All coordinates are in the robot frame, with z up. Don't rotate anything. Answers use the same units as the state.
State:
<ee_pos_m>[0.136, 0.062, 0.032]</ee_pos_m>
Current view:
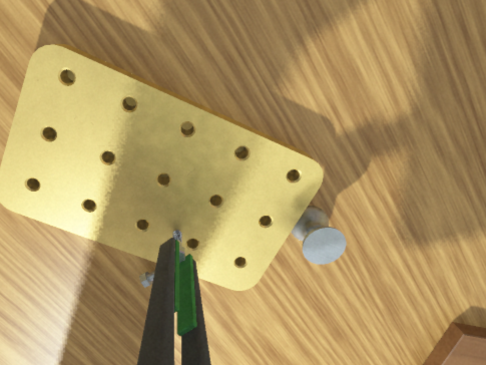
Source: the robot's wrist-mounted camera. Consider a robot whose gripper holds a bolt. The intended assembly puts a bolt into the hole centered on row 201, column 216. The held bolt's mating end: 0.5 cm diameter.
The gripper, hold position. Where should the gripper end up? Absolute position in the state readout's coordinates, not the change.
[0.136, 0.062, 0.032]
